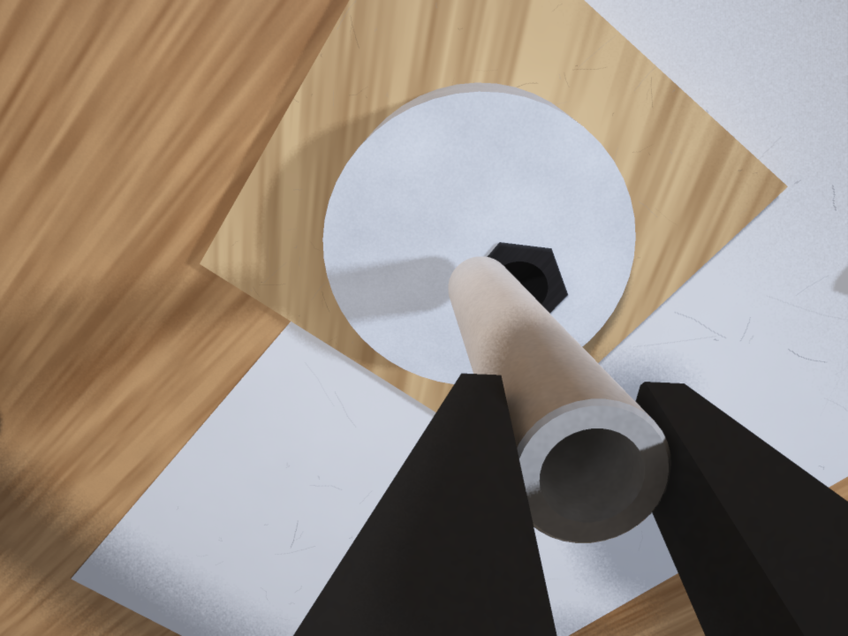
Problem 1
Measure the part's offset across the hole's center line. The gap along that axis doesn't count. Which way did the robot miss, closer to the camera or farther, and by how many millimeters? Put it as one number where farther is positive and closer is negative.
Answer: -8.4 mm
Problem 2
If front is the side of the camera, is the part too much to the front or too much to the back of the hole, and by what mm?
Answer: Too much to the front, 8.4 mm.
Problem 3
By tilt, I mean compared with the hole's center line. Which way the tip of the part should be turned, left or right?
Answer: It should be turned to the right.
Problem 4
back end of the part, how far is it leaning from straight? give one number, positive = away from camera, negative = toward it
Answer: -11.2°
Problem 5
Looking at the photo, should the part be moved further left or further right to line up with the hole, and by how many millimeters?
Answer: Further right, 11.3 mm
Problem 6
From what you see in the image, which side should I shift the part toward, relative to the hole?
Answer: The right
